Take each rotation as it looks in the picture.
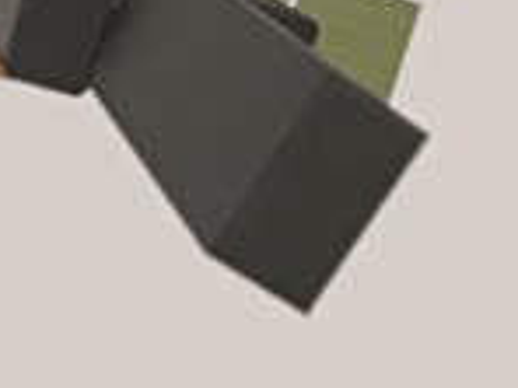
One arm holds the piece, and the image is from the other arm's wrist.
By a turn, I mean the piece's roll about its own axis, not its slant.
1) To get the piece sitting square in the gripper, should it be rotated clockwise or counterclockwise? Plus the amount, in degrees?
16 degrees counterclockwise

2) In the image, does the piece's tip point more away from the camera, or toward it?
Toward
